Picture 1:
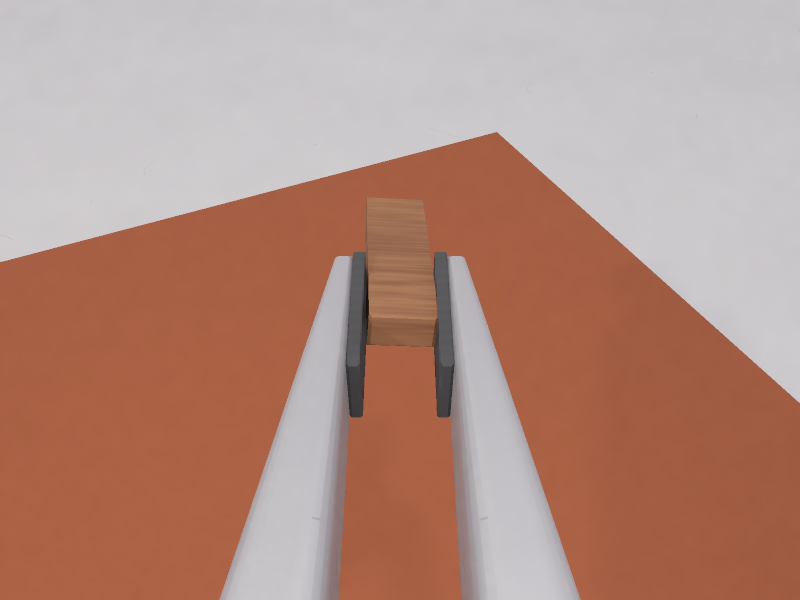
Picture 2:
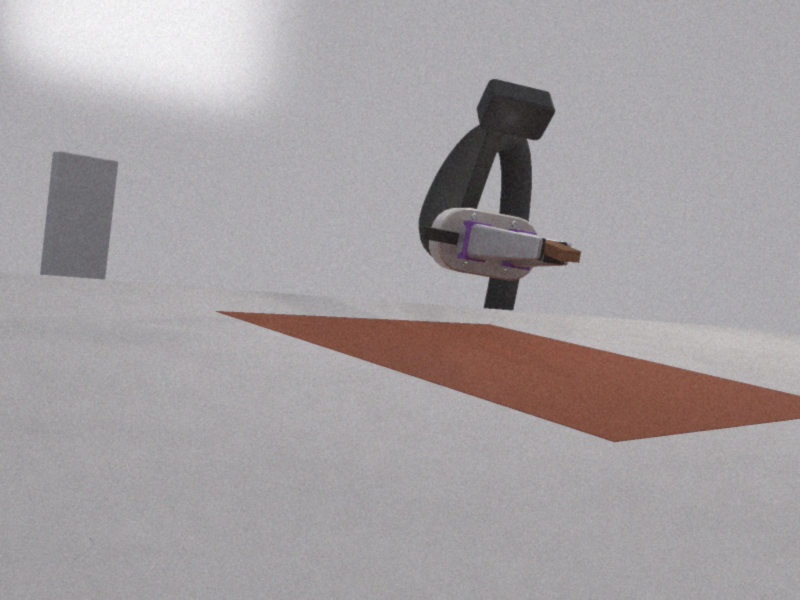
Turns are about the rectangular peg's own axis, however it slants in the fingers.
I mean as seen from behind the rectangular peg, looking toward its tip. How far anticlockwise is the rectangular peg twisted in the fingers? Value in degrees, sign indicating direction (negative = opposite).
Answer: -5

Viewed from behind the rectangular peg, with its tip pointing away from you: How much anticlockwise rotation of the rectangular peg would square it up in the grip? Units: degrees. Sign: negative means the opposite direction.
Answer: +5

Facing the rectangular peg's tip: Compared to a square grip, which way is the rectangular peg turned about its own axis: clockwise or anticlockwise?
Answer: anticlockwise
